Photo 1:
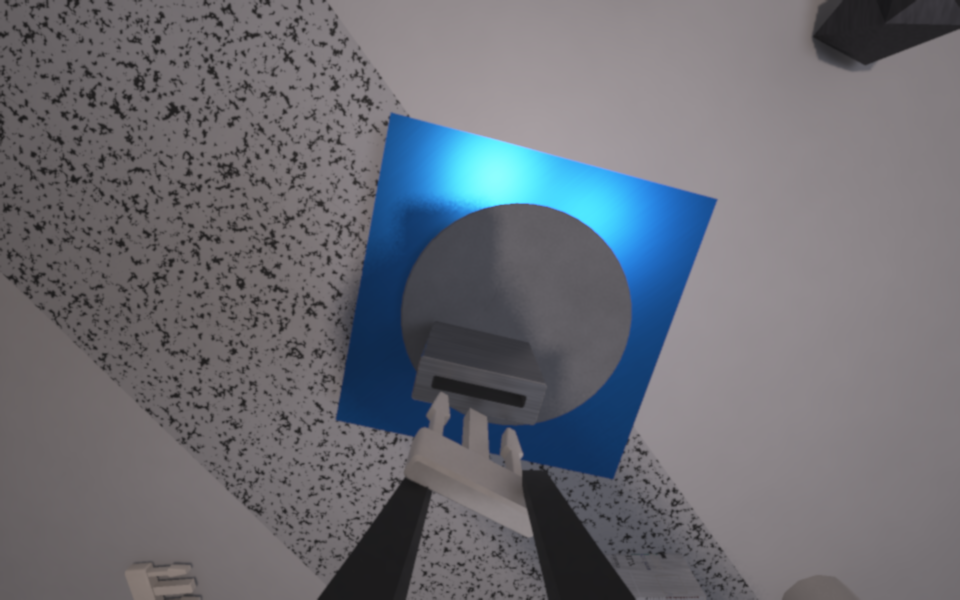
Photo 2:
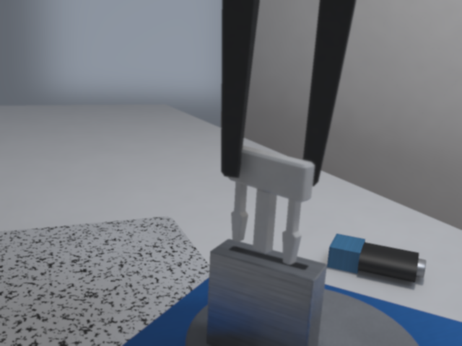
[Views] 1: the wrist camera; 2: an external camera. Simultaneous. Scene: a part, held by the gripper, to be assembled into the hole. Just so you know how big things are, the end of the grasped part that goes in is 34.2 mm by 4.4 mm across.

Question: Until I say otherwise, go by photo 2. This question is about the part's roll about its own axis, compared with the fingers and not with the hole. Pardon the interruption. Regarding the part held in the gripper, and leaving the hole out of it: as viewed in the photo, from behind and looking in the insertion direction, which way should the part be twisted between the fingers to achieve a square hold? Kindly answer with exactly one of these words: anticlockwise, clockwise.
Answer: anticlockwise

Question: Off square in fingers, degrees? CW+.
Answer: +30.2°

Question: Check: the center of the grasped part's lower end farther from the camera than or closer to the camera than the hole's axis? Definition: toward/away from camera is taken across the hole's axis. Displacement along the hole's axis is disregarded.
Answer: Closer

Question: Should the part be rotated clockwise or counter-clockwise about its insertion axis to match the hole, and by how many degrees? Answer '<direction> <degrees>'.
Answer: counter-clockwise 16.6
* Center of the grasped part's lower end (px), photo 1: (475, 416)
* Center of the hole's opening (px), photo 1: (479, 391)
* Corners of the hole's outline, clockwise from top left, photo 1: (433, 374), (527, 395), (523, 408), (430, 387)
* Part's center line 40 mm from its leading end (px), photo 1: (474, 500)
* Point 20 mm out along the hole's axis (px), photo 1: (479, 421)
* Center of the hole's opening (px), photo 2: (267, 257)
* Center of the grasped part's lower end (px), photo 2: (262, 250)
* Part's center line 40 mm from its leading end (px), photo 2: (269, 154)
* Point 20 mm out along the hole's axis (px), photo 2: (270, 212)
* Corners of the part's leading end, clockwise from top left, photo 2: (231, 239), (238, 237), (296, 261), (289, 265)
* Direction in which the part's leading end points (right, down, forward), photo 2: [-0.05, 0.96, 0.26]
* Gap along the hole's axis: 5.9 mm
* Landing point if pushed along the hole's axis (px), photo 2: (261, 263)
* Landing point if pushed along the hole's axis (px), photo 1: (475, 408)
